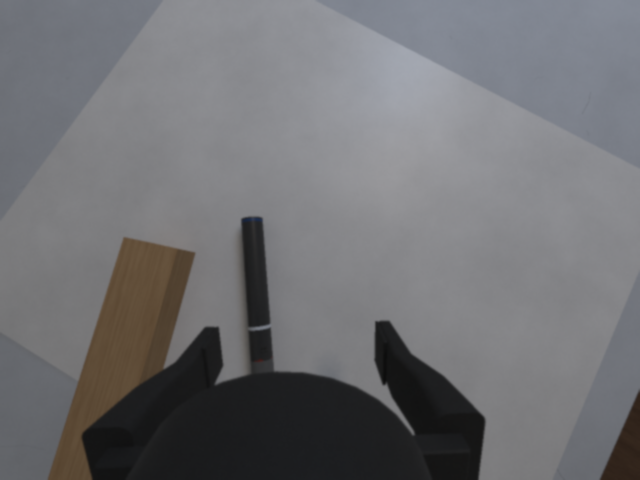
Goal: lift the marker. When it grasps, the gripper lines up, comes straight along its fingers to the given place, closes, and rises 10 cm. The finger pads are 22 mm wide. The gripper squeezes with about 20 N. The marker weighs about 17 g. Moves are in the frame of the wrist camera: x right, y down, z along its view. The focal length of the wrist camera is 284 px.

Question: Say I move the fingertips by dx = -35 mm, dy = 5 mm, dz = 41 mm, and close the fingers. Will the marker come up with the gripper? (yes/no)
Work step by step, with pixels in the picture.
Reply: Open fingertips: [189, 330] and [307, 326]
Their height above the table: 26 mm
Way in: clear.
Between the pads: nothing. They close 6 mm short of it.
Answer: no
